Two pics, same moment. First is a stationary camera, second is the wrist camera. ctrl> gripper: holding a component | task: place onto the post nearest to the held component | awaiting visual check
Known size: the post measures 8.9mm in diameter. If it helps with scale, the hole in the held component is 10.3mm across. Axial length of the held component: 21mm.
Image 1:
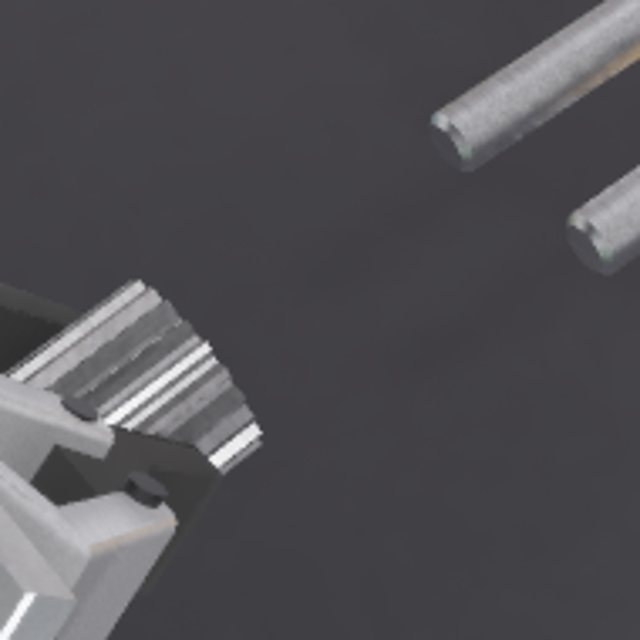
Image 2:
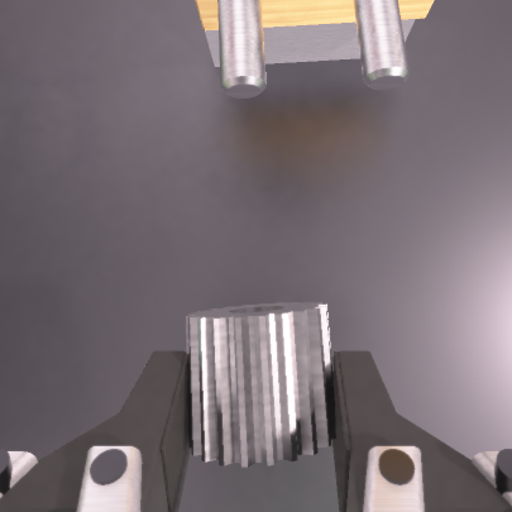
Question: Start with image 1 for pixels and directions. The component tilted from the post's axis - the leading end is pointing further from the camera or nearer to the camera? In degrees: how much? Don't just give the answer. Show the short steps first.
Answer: If it were straight, the component would be seen about 76° from end-on
It's seen about 79° from end-on
Its back end leans 79 - 76 = 3° further from the camera, so its leading end points nearer to the camera
Answer: 3 deg nearer
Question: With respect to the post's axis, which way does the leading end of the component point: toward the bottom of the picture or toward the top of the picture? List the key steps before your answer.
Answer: Leading end at (195, 363)
10 mm back along its center line: (126, 415)
If it were straight, that would be at (124, 411)
The difference has a component of 5.0 px toward the bottom of the picture
At about 8.38 px/mm, that's 5.0 / 8.38 = 0.6 mm
Its back end leans asin(0.6 / 10) = 3° that way, so its leading end points toward the top of the picture
Answer: up
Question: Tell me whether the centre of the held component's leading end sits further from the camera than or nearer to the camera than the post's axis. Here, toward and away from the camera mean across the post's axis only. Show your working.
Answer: Image 1: leading end at (195, 363), post at (445, 147)
Image 2: leading end at (257, 309), post at (243, 91)
Let g be the gap along the axis, d the offset away from image 1's camera, and s the offset downward in image 1
s ≈ 4.9 mm
In image 1 it looks 39.1 mm out along the axis: 0.93 g + 0.36 d = 39.1
In image 2 it looks 0.6 mm across the axis (right is positive): -0.66 d + 0.75 s = 0.6
Solving: g = 40.2 mm, d = 4.7 mm
Answer: further
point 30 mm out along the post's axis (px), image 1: (250, 277)
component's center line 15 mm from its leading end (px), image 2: (262, 398)
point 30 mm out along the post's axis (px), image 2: (251, 249)
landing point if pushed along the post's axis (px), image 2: (247, 105)
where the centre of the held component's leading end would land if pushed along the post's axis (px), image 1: (456, 186)
